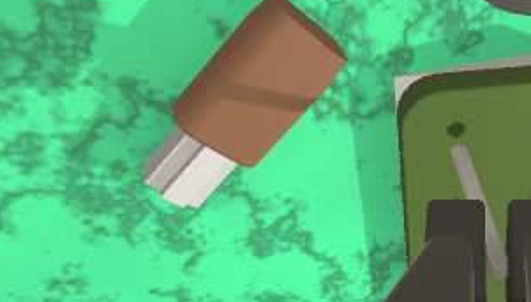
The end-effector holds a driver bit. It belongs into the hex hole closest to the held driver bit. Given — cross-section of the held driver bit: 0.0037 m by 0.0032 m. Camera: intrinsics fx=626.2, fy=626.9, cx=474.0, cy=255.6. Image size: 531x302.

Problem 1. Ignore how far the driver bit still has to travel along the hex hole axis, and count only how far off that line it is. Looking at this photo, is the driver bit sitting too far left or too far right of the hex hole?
It's sitting too far left.
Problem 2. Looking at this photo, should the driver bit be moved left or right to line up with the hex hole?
It should be moved right.
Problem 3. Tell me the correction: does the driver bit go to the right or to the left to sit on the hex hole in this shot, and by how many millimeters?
To the right, 1.1 millimeters
